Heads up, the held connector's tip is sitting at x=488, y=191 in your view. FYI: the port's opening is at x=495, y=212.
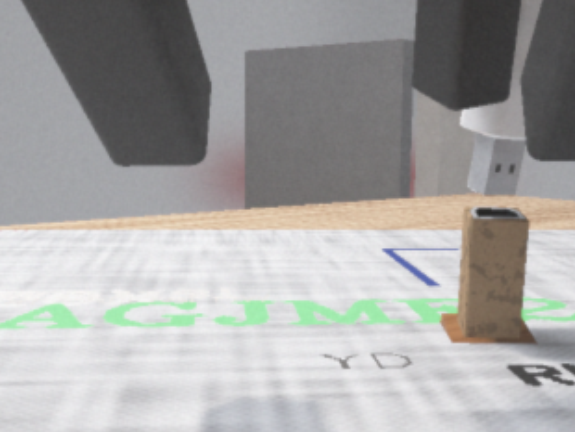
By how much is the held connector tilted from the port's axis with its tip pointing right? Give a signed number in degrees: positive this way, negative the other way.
-7.4
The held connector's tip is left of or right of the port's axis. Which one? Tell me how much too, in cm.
Left, 0.18 cm
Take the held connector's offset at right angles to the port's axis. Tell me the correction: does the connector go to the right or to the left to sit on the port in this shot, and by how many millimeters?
To the right, 1.8 millimeters
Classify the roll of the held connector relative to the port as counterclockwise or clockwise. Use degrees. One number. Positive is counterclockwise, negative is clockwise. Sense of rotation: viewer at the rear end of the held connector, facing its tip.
27.9
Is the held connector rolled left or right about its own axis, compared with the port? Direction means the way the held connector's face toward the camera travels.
Right
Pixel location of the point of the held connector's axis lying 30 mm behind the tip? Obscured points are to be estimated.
x=518, y=42
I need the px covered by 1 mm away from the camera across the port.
1.1
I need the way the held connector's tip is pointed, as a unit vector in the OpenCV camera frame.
[-0.15, 0.95, 0.28]
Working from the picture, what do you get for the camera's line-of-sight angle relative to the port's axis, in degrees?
76.3 degrees
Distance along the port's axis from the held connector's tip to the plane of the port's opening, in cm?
0.50 cm
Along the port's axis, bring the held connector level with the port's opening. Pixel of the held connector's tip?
x=486, y=214
